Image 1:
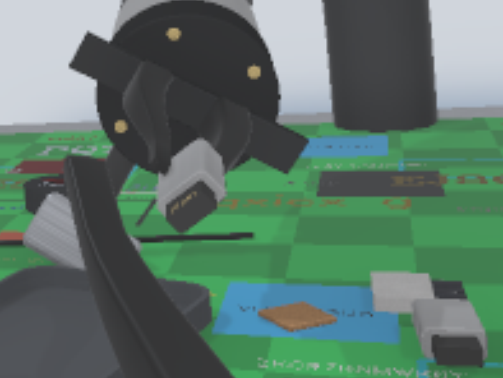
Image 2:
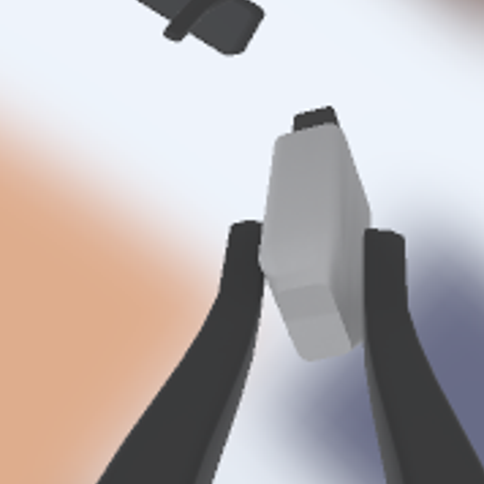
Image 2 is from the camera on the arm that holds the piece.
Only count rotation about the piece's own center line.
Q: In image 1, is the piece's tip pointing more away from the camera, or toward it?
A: toward
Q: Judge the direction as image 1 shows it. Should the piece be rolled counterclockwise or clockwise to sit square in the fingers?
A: counterclockwise
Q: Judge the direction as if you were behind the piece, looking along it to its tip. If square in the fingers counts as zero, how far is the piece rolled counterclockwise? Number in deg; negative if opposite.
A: 20
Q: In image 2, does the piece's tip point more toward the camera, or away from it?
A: away
